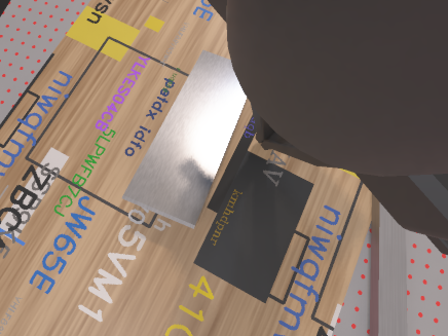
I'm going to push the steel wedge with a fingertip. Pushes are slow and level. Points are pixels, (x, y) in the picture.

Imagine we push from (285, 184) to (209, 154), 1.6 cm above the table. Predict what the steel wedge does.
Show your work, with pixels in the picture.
In the picture, it goes mostly left.
The center of mass is at (190, 148).
The push's line passes through the center of mass.
Pushing left, through the center of mass, slides it with almost no turn.
Answer: It slides along with almost no turn.
